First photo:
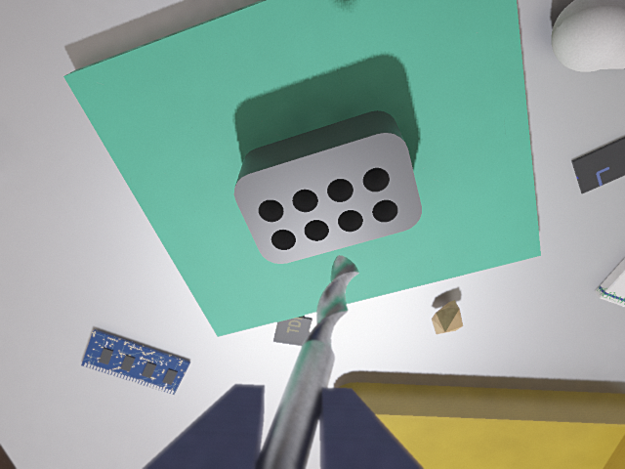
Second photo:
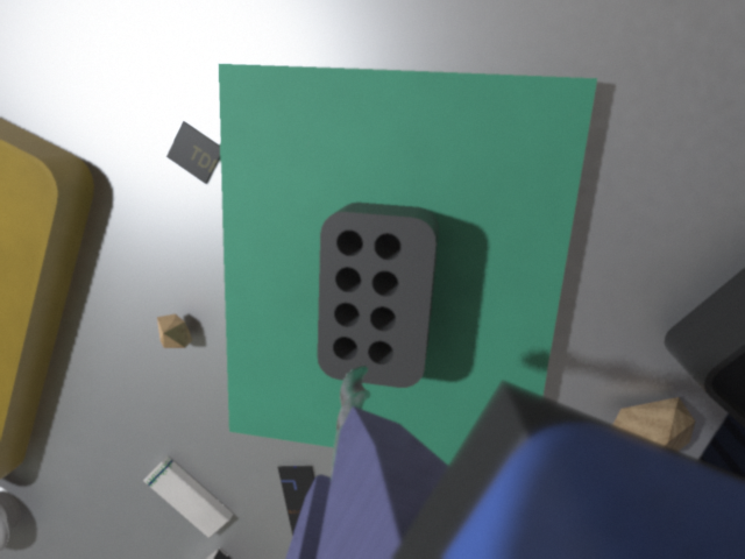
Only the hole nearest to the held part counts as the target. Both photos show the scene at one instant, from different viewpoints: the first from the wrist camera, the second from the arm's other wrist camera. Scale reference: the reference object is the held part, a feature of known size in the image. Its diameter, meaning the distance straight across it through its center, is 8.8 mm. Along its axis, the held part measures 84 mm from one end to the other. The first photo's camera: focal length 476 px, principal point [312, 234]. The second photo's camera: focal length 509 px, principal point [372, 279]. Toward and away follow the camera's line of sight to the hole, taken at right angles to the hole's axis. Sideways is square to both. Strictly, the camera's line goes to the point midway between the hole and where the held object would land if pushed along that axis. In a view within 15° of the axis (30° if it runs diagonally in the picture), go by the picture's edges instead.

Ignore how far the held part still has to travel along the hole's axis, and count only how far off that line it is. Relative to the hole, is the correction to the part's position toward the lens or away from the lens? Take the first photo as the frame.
Toward the lens
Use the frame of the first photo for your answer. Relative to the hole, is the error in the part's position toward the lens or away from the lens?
Away from the lens
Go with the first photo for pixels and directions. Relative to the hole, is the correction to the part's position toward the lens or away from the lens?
Toward the lens
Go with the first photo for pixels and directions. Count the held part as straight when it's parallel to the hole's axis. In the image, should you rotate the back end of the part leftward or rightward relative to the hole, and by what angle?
Rightward, 11°
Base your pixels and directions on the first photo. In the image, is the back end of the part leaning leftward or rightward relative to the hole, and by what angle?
Leftward, 11°
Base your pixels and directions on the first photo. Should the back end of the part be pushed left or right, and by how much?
Right, 11°
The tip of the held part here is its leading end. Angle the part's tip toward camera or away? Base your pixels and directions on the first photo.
toward
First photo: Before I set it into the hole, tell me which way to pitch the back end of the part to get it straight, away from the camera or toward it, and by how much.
Away from the camera by 8°
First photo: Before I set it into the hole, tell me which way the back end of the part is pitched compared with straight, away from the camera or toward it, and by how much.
Toward the camera by 8°
